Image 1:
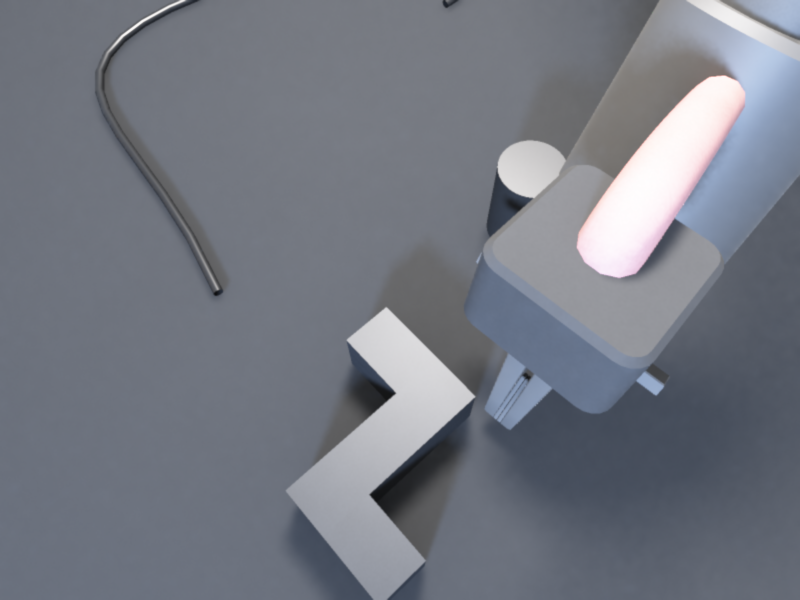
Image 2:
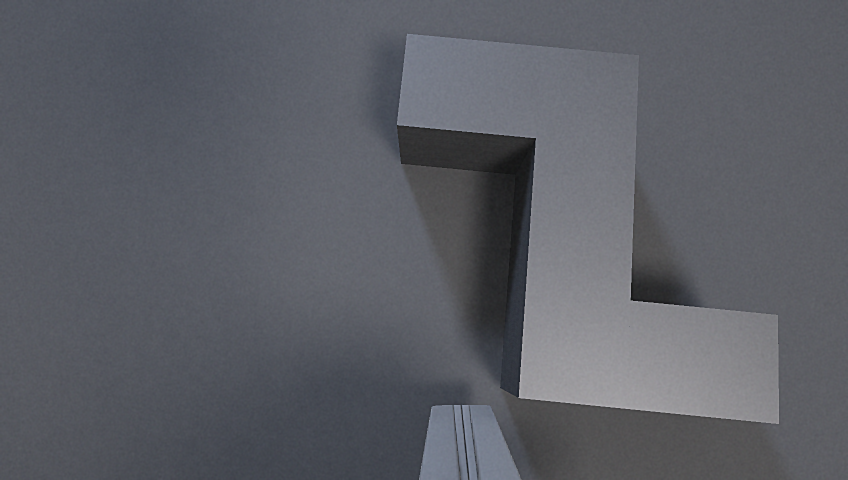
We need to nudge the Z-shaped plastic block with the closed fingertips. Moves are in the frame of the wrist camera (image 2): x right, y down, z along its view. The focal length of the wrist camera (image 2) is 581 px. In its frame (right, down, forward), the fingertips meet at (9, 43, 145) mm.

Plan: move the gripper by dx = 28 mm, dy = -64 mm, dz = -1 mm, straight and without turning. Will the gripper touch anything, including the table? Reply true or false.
true
